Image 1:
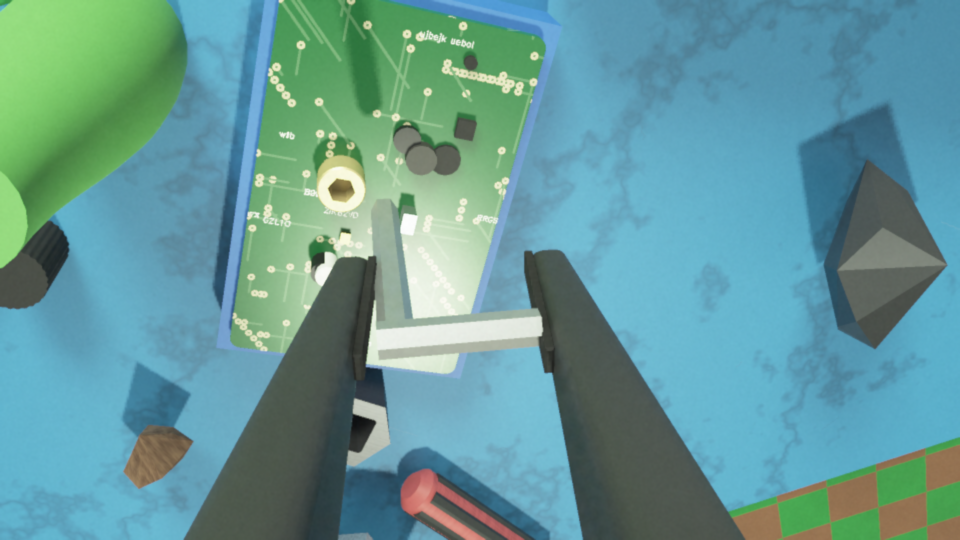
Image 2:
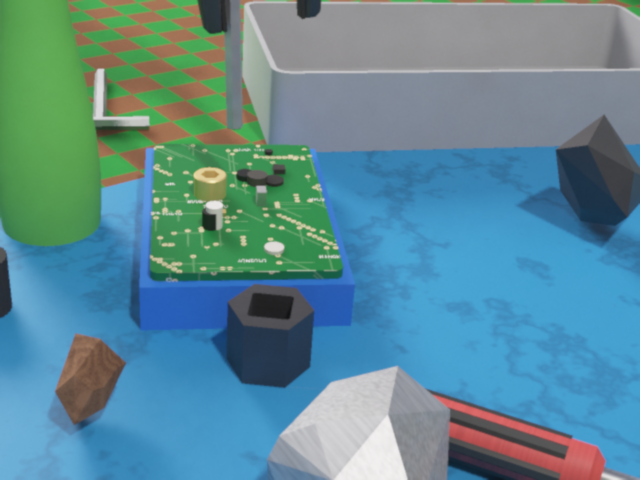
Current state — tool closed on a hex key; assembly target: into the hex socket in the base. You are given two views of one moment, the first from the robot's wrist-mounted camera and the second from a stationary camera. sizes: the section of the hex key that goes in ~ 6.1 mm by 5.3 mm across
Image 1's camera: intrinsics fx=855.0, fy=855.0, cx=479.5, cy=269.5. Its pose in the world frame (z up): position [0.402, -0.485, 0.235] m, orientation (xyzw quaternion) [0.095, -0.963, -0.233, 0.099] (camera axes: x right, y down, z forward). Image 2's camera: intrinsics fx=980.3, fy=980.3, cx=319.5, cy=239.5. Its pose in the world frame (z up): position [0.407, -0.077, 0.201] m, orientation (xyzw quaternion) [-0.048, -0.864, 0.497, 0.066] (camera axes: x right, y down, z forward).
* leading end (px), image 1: (384, 209)
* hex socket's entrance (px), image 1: (341, 190)
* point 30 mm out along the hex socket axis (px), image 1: (342, 244)
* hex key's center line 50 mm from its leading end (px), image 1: (392, 299)
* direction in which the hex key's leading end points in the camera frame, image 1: [-0.13, -0.38, 0.92]
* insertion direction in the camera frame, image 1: [-0.15, -0.47, 0.87]
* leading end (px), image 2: (234, 127)
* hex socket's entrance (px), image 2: (210, 174)
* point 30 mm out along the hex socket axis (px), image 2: (211, 98)
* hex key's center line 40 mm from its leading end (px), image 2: (232, 18)
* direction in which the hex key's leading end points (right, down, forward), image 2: [-0.02, 0.91, 0.42]
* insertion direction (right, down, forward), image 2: [-0.07, 0.86, 0.50]
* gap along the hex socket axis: 16.9 mm
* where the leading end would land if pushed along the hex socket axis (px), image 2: (233, 169)
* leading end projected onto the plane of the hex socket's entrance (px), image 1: (380, 181)
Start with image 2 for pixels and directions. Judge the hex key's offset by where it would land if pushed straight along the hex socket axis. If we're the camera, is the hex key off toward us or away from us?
away from us
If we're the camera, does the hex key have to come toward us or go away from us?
toward us
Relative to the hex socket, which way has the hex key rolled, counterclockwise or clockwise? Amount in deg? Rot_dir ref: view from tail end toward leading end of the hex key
counterclockwise, 15°
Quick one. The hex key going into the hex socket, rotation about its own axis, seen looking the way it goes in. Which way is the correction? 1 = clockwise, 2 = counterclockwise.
1
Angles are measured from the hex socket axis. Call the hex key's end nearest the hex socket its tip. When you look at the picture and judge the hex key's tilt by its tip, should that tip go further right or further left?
The tip should go further left.
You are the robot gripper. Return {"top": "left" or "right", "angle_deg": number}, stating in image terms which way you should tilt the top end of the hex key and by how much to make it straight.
{"top": "right", "angle_deg": 2}
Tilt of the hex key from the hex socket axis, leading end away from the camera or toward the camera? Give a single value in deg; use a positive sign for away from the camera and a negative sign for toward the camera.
-5
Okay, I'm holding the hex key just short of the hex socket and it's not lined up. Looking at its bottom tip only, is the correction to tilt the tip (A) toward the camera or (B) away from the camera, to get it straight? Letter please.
B
